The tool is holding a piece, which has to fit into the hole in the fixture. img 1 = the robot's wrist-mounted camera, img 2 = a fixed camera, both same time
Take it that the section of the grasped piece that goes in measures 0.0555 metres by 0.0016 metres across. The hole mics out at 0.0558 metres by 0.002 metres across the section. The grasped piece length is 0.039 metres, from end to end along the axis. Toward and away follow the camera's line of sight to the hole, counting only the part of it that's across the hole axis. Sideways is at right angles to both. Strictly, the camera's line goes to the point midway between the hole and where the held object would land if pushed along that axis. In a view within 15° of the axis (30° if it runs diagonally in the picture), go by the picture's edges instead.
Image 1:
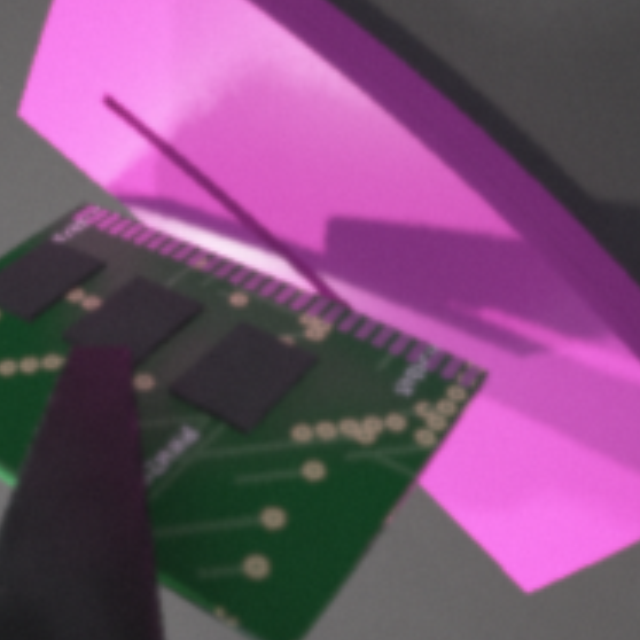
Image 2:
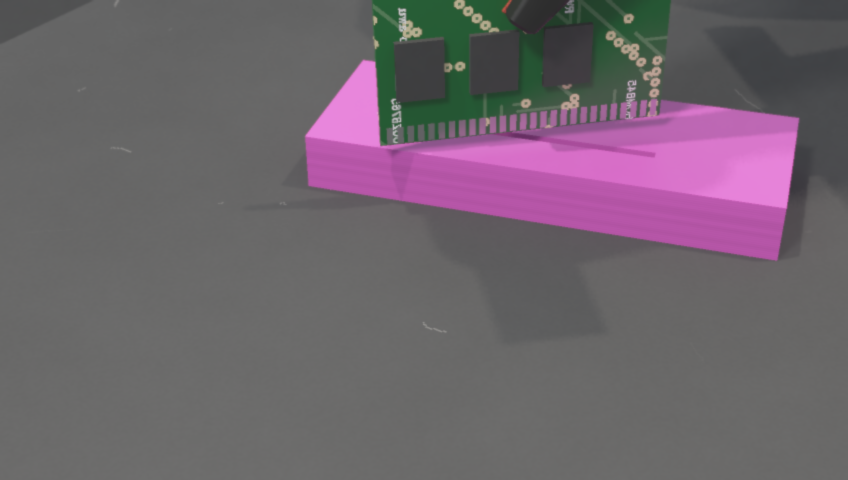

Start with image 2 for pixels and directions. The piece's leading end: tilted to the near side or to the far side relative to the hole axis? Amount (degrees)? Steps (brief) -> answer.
Leading end at [520, 129]
20 mm back along its center line: [523, 37]
If it were straight, that would be at [524, 35]
The difference has a component of 2.3 px to the near side
At about 2.34 px/mm, that's 2.3 / 2.34 = 1.0 mm
Its tail end leans asin(1.0 / 20) = 3° that way, so its leading end points to the far side
Answer: 3 degrees to the far side
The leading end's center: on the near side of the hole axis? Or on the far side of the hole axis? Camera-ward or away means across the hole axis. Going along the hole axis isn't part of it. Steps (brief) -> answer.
Image 2: leading end at [520, 129], hole at [513, 135]
Image 1: leading end at [265, 276], hole at [274, 244]
Let g be the gap along the axis, d the offset away from image 2's camera, and s the offset to the right in image 2
s ≈ 1.3 mm
In image 2 it looks 1.2 mm out along the axis: 0.87 g + 0.5 d = 1.2
In image 1 it looks 3.2 mm out along the axis: 0.67 g - 0.68 d - 0.31 s = 3.2
Solving: g = 2.8 mm, d = -2.5 mm
Answer: near side
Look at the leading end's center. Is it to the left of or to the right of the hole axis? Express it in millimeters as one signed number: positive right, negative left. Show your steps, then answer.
Leading end at [520, 129], hole at [513, 135]
Gap along the axis ≈ 2.8 mm
Pushed straight in, it lands at [520, 141]
Its miss has a component of 6.6 px right
Scale that way ≈ 5.1 px/mm
Offset = 6.6 / 5.1 = 1.3 mm
Answer: +1.3
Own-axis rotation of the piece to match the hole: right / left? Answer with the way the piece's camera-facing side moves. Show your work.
Across its leading end, its midline runs from [383, 144] to [654, 114]
Matched to the hole, that would run from [389, 110] to [659, 148]
So it's rolled about 27° right
Answer: left
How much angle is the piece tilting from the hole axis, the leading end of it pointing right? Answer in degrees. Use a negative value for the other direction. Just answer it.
+1
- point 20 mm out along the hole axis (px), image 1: [168, 329]
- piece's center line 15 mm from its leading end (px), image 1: [184, 345]
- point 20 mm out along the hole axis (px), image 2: [517, 42]
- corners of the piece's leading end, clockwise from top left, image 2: [383, 142], [653, 112], [655, 116], [384, 146]
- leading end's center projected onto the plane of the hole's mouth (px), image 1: [277, 265]
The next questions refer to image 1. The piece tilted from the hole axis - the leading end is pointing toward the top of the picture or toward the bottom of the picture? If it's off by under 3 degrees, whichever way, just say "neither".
neither
